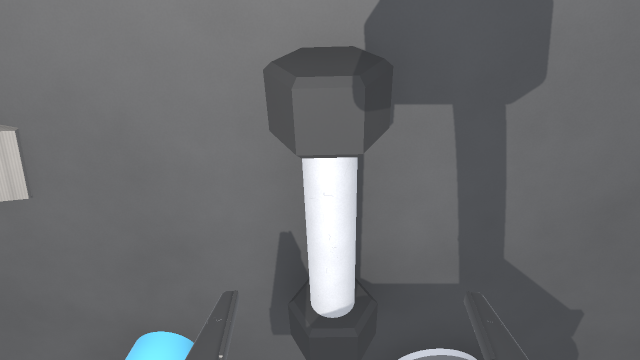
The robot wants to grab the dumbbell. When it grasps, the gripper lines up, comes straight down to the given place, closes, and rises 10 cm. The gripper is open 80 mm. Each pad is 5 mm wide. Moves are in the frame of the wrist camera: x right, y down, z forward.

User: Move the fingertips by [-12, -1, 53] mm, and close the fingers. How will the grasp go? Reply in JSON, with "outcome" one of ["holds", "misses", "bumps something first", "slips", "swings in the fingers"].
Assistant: {"outcome": "slips"}

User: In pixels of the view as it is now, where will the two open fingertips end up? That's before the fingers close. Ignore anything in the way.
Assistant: [236, 262] and [401, 263]

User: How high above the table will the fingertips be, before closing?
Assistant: 31 mm

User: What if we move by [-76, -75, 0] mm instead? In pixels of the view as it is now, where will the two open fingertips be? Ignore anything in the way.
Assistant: [25, 83] and [249, 83]

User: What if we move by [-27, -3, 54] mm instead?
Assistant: [204, 257] and [369, 257]

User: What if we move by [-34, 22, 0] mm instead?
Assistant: [143, 356] and [368, 357]

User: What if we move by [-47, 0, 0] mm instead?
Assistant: [107, 294] and [332, 295]

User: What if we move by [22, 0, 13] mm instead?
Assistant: [303, 285] and [511, 286]

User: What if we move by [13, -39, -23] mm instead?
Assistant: [265, 184] and [532, 185]
